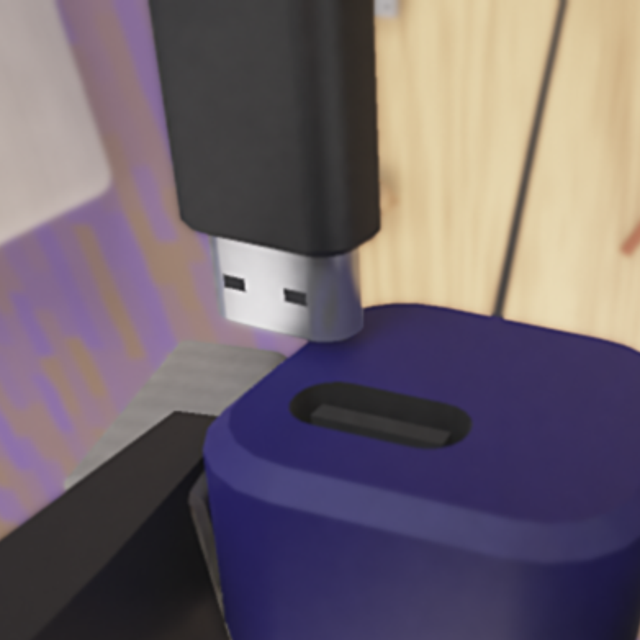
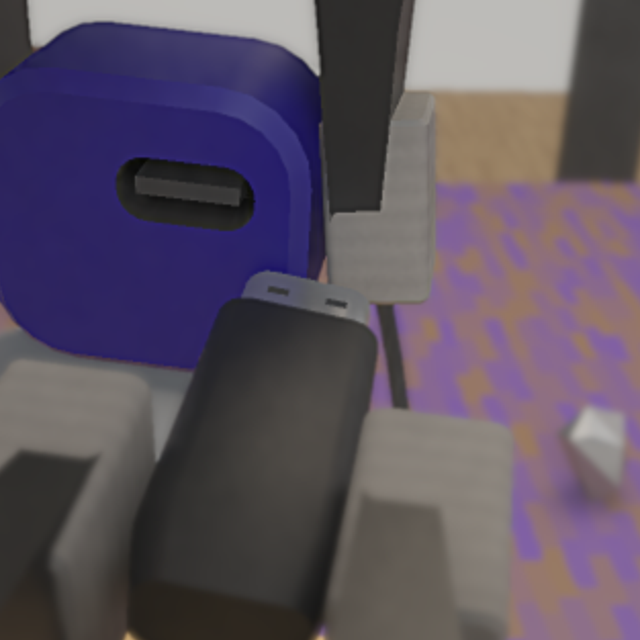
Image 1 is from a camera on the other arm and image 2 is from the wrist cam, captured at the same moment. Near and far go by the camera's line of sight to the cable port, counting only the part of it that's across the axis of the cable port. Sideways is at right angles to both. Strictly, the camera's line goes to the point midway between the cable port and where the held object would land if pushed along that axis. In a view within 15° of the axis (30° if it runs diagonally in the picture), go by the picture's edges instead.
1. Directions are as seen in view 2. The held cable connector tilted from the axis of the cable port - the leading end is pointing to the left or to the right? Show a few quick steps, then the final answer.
Leading end at (307,303)
30 mm back along its center line: (248,522)
If it were straight, that would be at (235,519)
The difference has a component of 12.2 px to the right
At about 14.84 px/mm, that's 12.2 / 14.84 = 0.8 mm
Its back end leans asin(0.8 / 30) = 2° that way, so its leading end points to the left
=> left

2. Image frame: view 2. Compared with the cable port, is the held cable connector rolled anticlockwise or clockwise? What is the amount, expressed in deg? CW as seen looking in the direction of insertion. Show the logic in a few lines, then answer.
Across its leading end, its midline runs from (245,290) to (370,317)
Matched to the cable port, that would run from (244,296) to (371,311)
So it's rolled about 7° clockwise
=> clockwise, 7 degrees

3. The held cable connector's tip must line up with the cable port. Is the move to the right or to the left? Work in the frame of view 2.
left

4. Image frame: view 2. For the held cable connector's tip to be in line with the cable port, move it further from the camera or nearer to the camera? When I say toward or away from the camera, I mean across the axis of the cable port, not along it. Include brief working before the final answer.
View 2: leading end at (307,303), cable port at (185,194)
View 1: leading end at (290,319), cable port at (381,413)
Let g be the gap along the axis, d the offset away from view 2's camera, and s the offset to the right in view 2
s ≈ 13.7 mm
In view 2 it looks 2.1 mm out along the axis: 0.47 g + 0.87 d - 0.13 s = 2.1
In view 1 it looks 7.2 mm out along the axis: 0.85 g + 0.36 d + 0.37 s = 7.2
Solving: g = 0.8 mm, d = 4.0 mm
=> nearer

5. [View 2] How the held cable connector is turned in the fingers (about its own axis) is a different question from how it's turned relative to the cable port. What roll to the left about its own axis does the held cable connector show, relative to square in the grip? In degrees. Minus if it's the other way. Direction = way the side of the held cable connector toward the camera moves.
-7
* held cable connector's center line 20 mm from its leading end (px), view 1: (265,38)
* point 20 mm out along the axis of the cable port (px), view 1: (379,102)
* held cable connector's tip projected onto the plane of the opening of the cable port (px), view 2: (309,299)
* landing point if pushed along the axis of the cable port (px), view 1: (291,328)
